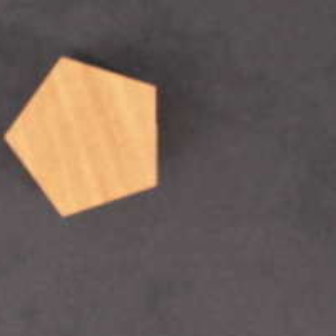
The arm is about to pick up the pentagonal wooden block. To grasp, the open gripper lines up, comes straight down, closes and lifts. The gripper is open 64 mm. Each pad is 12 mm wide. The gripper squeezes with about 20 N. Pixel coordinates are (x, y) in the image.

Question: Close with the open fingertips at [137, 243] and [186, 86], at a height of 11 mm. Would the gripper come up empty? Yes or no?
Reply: Yes
